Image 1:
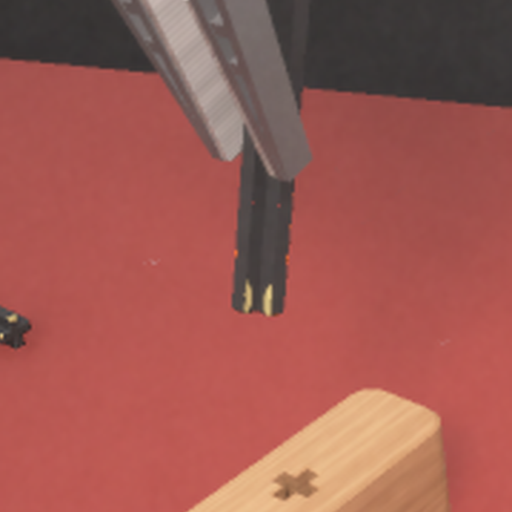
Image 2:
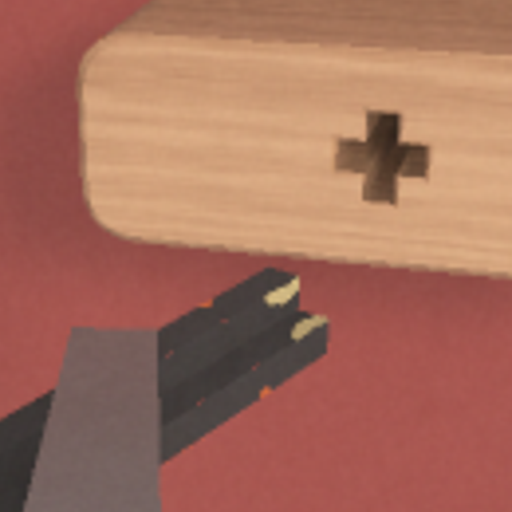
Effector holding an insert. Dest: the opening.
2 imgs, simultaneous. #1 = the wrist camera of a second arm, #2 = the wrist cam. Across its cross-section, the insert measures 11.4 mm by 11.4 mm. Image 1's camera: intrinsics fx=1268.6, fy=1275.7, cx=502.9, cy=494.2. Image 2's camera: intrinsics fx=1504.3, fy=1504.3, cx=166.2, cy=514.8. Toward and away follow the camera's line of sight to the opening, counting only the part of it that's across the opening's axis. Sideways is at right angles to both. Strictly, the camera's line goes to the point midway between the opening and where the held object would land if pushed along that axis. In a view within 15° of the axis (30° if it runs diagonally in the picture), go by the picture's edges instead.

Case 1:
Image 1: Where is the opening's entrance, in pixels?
[295, 483]
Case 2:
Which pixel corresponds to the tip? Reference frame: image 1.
[258, 309]
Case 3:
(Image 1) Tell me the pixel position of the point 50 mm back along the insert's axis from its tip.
[276, 62]
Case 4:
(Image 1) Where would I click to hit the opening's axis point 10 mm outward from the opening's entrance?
[288, 448]
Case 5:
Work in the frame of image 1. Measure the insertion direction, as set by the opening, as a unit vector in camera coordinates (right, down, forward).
[0.06, 0.78, 0.62]
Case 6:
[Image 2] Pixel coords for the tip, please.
[284, 319]
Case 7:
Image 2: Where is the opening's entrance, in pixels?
[380, 160]
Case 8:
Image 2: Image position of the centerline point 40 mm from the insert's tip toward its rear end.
[36, 474]
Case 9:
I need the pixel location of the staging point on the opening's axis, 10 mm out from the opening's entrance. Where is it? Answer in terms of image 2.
[365, 186]
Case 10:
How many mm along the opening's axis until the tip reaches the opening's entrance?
44 mm
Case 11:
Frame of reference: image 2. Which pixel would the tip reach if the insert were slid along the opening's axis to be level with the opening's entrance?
[364, 181]
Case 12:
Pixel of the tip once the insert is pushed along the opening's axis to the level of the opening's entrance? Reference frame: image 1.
[291, 474]
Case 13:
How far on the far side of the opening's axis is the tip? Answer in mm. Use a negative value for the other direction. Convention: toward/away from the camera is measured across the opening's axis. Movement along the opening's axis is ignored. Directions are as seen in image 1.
+3
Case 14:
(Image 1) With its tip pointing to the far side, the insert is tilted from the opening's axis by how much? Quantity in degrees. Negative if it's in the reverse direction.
-11.4
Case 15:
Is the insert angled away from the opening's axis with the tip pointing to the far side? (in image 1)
No
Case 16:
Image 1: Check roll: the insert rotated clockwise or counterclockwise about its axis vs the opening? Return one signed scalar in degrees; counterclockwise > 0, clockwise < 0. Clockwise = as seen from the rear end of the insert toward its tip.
-1.7
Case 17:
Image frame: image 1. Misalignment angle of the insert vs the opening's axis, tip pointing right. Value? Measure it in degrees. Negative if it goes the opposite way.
-15.2
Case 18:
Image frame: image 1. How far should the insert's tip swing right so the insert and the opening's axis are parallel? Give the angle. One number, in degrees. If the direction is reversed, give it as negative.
+15.2
